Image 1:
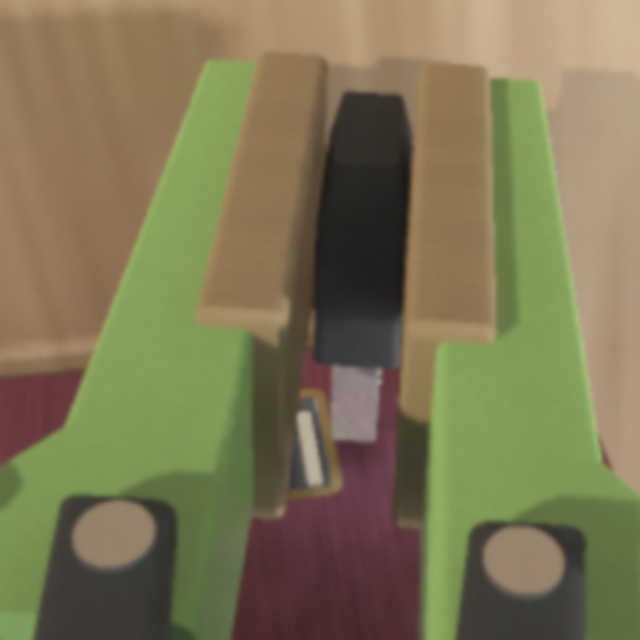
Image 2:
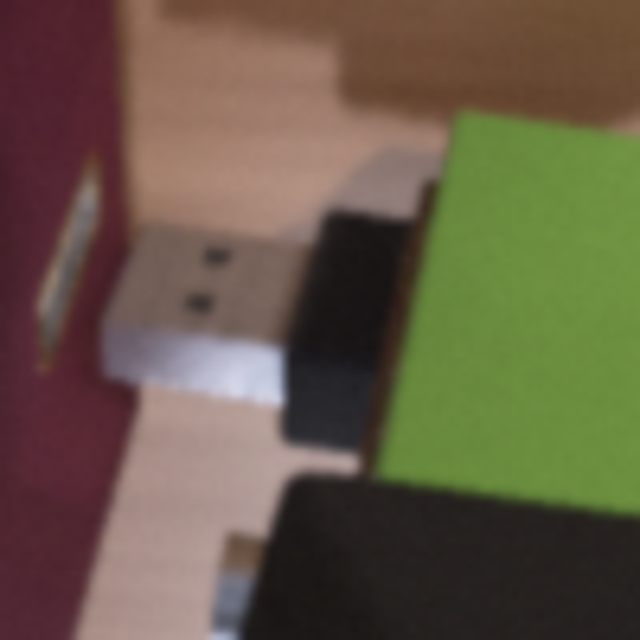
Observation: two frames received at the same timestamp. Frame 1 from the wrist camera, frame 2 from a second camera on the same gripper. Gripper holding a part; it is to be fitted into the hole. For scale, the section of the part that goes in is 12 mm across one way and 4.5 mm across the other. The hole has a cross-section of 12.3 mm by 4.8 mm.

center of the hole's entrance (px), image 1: (301, 442)
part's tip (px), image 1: (356, 398)
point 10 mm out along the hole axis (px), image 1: (302, 371)
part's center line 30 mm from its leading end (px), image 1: (367, 167)
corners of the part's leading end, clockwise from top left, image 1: (339, 356), (381, 358), (374, 443), (330, 440)
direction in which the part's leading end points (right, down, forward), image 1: [-0.06, 0.85, 0.53]
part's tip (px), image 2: (122, 295)
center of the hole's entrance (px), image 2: (69, 258)
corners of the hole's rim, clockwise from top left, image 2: (91, 162), (96, 214), (47, 357), (40, 305)
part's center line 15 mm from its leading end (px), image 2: (347, 328)
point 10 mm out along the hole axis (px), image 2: (224, 281)
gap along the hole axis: 2.4 mm
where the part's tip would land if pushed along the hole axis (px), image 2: (87, 289)
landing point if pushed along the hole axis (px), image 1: (355, 414)
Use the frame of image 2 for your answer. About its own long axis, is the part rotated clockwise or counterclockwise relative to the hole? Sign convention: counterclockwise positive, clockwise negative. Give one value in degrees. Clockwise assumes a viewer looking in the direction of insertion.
-13.0
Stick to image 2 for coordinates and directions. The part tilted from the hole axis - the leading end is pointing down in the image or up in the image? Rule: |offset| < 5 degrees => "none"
none
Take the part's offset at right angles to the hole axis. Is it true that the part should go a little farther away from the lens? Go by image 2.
No
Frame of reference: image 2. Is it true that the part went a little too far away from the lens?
Yes
